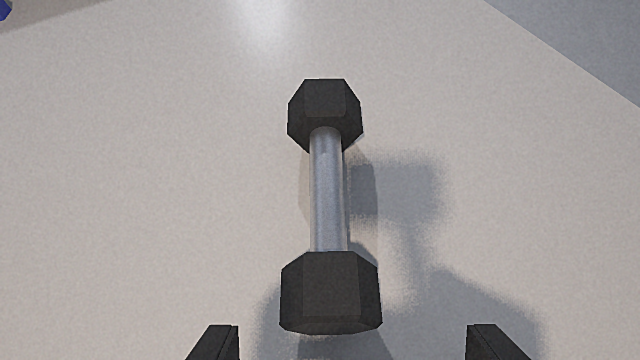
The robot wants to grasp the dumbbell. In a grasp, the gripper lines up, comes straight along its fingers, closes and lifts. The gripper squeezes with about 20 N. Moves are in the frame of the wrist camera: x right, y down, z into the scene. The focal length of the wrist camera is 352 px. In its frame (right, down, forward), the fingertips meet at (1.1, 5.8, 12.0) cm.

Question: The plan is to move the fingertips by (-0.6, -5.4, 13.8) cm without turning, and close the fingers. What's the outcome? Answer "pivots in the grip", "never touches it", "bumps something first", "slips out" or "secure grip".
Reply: secure grip

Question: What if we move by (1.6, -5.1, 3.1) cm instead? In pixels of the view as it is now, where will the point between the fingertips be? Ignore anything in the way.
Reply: (383, 197)

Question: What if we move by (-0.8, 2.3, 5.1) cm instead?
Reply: (325, 347)
